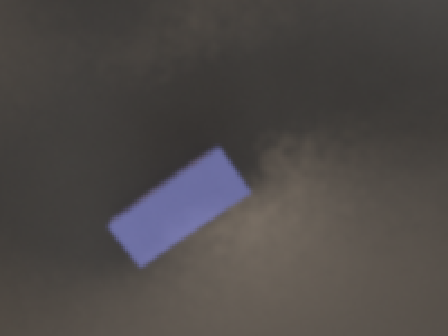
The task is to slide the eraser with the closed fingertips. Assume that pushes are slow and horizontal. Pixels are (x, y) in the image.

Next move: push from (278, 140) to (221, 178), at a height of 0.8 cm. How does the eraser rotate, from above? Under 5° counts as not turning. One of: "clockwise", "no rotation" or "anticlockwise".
no rotation
